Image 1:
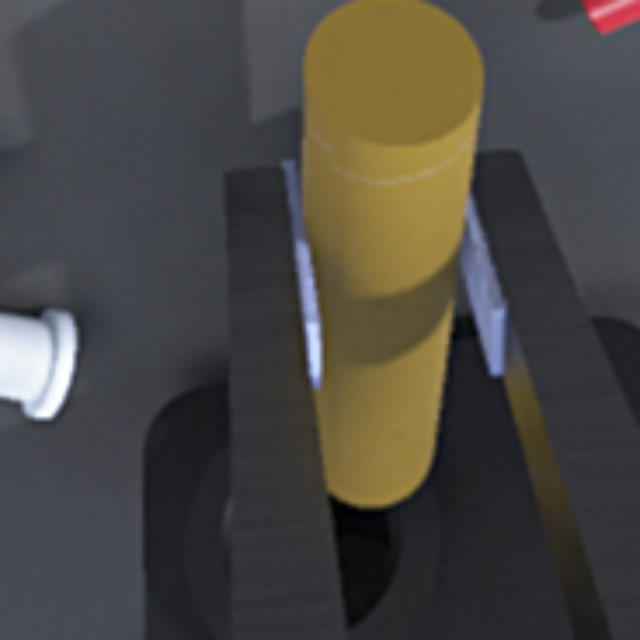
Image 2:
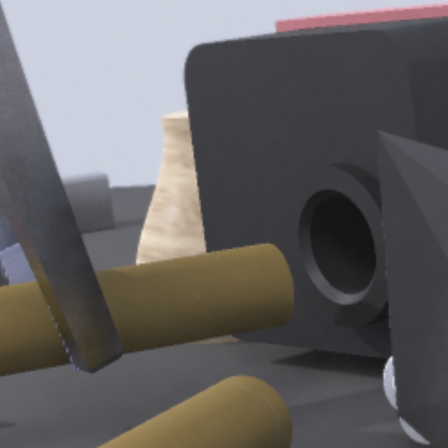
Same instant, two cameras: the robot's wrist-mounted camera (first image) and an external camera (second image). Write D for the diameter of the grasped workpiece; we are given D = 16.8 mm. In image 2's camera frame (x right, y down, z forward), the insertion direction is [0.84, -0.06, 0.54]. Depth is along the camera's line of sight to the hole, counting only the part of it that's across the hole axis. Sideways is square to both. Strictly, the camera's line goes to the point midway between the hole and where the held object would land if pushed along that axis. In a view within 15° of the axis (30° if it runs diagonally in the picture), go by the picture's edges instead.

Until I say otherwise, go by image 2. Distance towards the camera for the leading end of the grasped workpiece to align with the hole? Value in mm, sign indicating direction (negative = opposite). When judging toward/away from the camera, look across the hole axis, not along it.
10.9

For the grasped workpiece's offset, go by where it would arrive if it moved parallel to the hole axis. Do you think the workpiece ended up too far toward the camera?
No

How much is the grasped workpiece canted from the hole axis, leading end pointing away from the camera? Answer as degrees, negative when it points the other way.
-11

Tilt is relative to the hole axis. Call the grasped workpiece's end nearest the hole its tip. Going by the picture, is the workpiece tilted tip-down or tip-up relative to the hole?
tip-down

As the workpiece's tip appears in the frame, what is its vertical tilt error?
Tip tilted down

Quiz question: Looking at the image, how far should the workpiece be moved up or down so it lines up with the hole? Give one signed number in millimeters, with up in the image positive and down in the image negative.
+4.5 mm

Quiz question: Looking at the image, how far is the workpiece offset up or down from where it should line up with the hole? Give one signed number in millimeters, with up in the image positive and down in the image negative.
-4.5 mm
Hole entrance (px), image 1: [310, 533]
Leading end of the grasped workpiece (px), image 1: [367, 434]
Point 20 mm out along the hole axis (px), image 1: [279, 466]
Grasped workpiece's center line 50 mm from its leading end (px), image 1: [382, 220]
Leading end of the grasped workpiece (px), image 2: [273, 284]
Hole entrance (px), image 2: [336, 246]
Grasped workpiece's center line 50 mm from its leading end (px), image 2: [50, 322]
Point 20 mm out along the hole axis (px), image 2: [260, 263]
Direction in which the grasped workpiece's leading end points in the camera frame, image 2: [0.93, -0.07, 0.36]
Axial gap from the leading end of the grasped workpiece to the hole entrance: 9.6 mm
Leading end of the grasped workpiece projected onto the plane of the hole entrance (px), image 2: [309, 276]
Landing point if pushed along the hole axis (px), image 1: [379, 466]

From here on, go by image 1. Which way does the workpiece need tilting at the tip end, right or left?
Right
